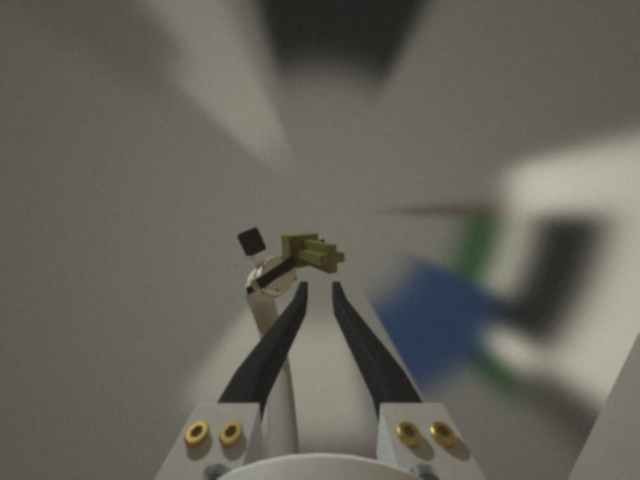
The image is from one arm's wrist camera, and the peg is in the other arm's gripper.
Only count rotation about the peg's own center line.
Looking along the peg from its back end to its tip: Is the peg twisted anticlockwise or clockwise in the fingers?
anticlockwise

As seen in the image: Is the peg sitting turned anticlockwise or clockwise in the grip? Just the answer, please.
clockwise

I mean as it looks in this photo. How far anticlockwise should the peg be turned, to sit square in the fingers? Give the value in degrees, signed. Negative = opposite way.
16
